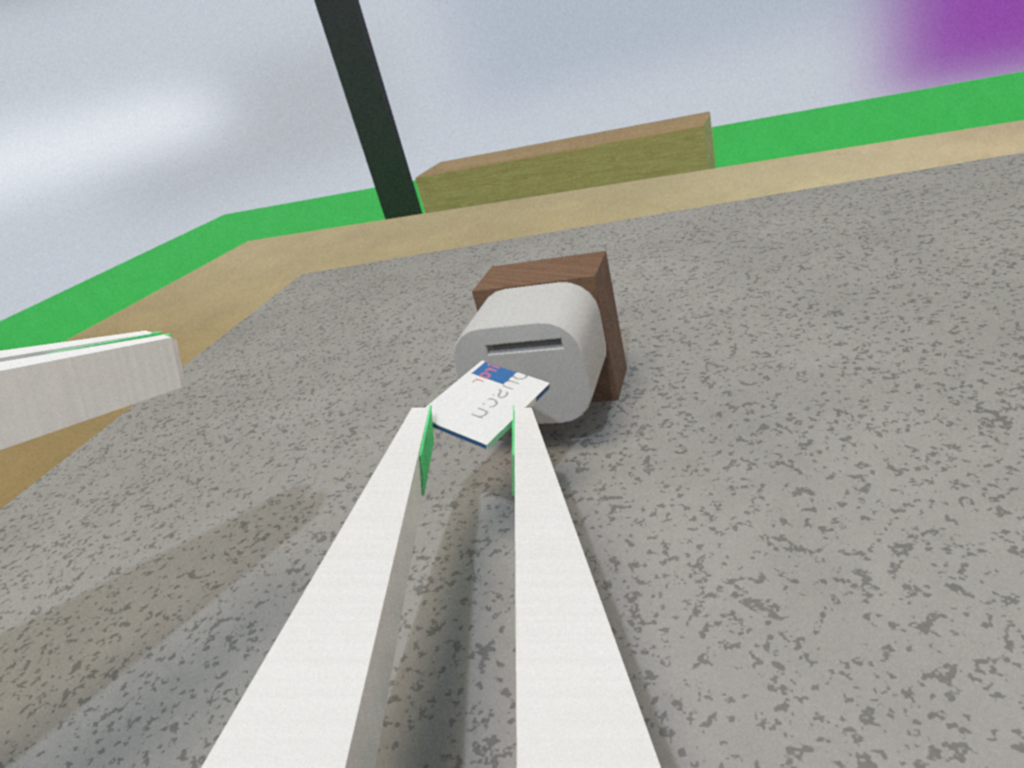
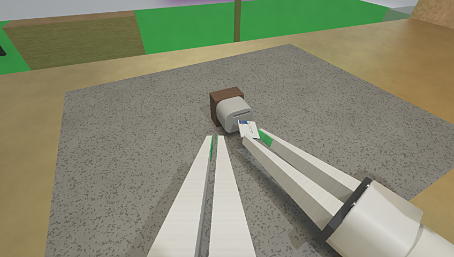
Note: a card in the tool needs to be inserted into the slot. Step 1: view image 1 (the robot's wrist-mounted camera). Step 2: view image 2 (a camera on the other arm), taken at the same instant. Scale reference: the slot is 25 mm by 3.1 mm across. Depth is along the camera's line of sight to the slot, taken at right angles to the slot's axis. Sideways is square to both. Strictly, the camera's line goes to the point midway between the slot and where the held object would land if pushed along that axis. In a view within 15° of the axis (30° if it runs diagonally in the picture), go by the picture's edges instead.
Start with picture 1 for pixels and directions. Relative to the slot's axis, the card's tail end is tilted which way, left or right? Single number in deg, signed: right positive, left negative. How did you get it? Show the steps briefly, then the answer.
Leading end at (515,374)
30 mm back along its center line: (455,428)
If it were straight, that would be at (485,430)
The difference has a component of 27.7 px left
At about 3.73 px/mm, that's 27.7 / 3.73 = 7.4 mm
Its tail end leans asin(7.4 / 30) = 14° that way, so its leading end points right
Answer: -14
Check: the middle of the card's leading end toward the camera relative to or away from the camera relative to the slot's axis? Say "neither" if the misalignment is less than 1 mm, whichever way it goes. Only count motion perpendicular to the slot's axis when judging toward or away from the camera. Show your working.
Picture 1: leading end at (515,374), slot at (523,346)
Picture 2: leading end at (246,121), slot at (241,114)
Let g be the gap along the axis, d the offset away from picture 1's camera, and s the offset to the right in picture 1
s ≈ 1.7 mm
In picture 1 it looks 8.4 mm out along the axis: 0.53 g + 0.85 d - 0.01 s = 8.4
In picture 2 it looks 10.8 mm out along the axis: 0.73 g + 0.24 d + 0.64 s = 10.8
Solving: g = 12.6 mm, d = 2.0 mm
Answer: Away
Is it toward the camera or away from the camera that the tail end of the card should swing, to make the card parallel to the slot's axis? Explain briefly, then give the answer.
Leading end at (515,374)
30 mm back along its center line: (455,428)
If it were straight, that would be at (485,430)
The difference has a component of 16.4 px away from the camera
At about 2.87 px/mm, that's 16.4 / 2.87 = 5.7 mm
Its tail end leans asin(5.7 / 30) = 11° that way, so its leading end points toward the camera
Answer: Toward
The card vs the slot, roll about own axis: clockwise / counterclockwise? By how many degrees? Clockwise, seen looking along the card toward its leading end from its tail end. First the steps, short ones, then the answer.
Across its leading end, its midline runs from (482,363) to (549,385)
Matched to the slot, that would run from (484,370) to (548,377)
So it's rolled about 13° clockwise
Answer: 13° clockwise
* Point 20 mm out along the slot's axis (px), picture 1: (506,378)
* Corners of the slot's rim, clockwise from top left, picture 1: (485,346), (560,338), (562,347), (488,354)
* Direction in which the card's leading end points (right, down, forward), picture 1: [0.55, -0.50, 0.67]
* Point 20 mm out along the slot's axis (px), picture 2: (248,123)
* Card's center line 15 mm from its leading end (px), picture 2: (248,128)
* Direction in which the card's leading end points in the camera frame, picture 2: [-0.10, -0.67, 0.73]
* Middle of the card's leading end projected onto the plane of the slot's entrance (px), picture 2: (241,115)
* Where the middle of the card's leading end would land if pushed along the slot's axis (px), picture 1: (525,354)
